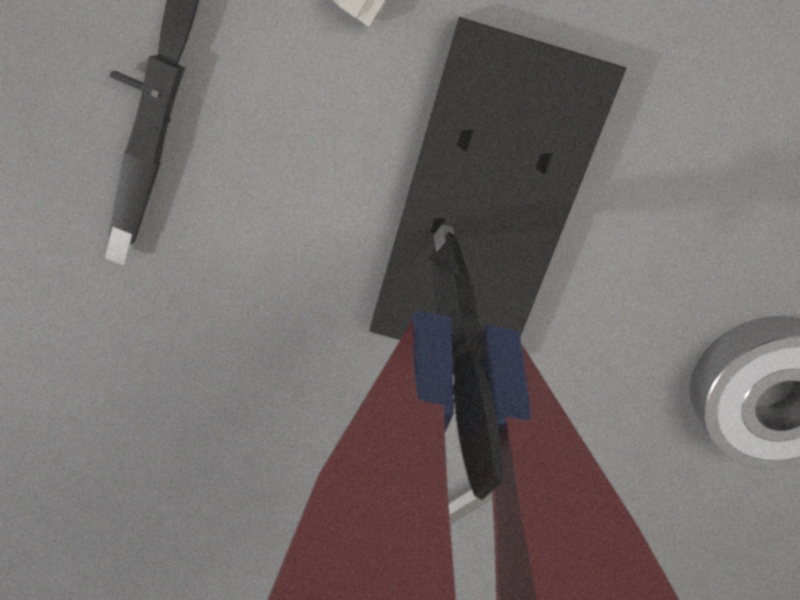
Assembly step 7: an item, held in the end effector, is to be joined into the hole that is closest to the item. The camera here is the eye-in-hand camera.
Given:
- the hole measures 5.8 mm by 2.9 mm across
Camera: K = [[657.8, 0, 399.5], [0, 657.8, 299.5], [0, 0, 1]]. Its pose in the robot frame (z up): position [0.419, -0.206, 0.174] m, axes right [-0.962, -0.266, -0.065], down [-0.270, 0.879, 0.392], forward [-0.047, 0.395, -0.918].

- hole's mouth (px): (437, 226)
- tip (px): (442, 232)
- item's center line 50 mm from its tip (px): (461, 339)
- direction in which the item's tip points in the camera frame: [-0.02, -0.49, 0.87]
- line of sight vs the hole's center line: 17 degrees
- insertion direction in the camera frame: [0.07, -0.39, 0.92]
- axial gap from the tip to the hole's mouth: 4 mm
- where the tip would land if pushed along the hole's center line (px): (442, 227)

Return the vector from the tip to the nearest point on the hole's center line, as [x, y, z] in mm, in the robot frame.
[1.3, 0.1, 0.0]

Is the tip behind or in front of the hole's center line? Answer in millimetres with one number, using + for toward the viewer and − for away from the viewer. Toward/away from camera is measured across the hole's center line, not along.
0

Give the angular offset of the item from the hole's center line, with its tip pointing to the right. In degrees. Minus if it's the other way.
-5

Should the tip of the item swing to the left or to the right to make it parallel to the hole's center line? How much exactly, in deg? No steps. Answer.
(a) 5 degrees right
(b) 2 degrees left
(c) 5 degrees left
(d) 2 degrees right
a

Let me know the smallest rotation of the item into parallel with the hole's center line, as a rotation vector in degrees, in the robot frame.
[5, 6, 0]

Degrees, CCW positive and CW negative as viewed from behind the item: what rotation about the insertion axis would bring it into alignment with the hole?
20°

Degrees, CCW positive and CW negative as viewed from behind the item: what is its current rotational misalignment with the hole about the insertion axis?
-20°

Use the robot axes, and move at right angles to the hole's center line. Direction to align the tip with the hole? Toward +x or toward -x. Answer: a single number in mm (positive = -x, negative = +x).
-1

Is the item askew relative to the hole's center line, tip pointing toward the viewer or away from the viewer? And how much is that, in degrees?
toward, 6 degrees

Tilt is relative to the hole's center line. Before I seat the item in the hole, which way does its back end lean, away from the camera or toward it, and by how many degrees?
Away from the camera, by 6 degrees.
